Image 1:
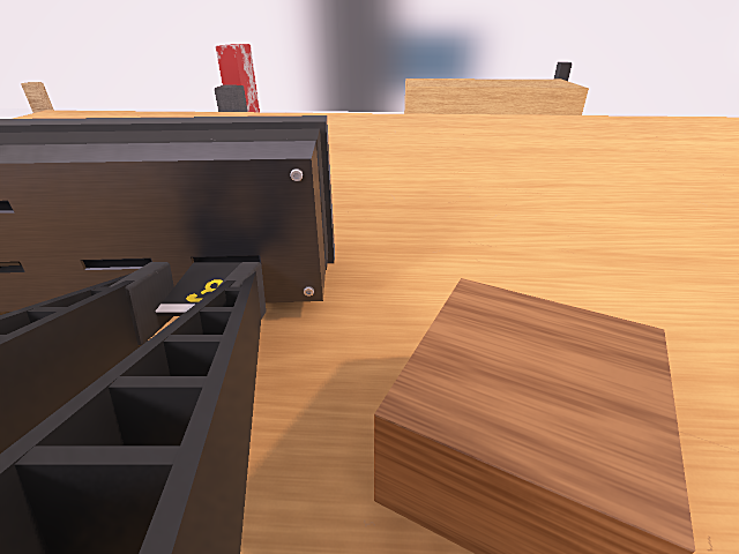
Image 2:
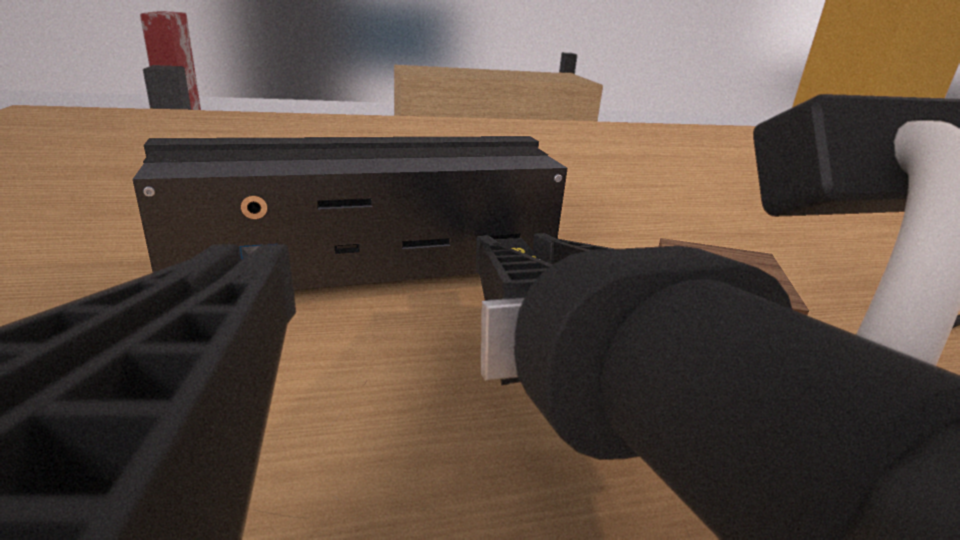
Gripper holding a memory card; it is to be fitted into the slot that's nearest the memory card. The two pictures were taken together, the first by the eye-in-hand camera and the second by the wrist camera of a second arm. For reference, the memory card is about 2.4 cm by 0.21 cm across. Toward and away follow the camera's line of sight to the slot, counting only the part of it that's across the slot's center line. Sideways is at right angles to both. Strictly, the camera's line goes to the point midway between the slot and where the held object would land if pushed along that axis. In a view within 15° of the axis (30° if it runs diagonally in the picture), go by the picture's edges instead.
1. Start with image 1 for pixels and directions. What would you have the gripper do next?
Tilt the memory card's rear end 3° to the right, pivoting on its leading end. Then guide it straight in.
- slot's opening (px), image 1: (226, 261)
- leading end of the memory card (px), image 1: (225, 264)
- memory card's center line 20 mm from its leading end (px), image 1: (207, 293)
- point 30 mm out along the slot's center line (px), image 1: (203, 306)
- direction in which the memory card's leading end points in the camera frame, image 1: [0.00, -0.53, 0.85]
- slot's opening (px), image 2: (499, 238)
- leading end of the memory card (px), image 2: (501, 240)
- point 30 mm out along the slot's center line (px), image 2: (520, 261)
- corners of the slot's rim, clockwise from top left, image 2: (478, 237), (520, 234), (520, 239), (477, 242)
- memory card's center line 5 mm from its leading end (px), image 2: (503, 244)
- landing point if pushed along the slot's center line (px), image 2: (499, 238)
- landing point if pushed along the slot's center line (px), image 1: (226, 261)
